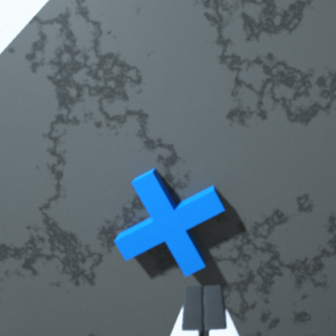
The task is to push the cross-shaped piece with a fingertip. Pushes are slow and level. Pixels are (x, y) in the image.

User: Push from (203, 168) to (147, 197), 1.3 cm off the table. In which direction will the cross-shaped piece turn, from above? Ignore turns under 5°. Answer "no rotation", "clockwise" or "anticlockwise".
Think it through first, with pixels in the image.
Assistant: In the image, it goes mostly left.
The center of mass is at (170, 222).
The push's line passes above the center of mass.
Pushing left, above the center of mass, turns it counterclockwise.
Answer: anticlockwise
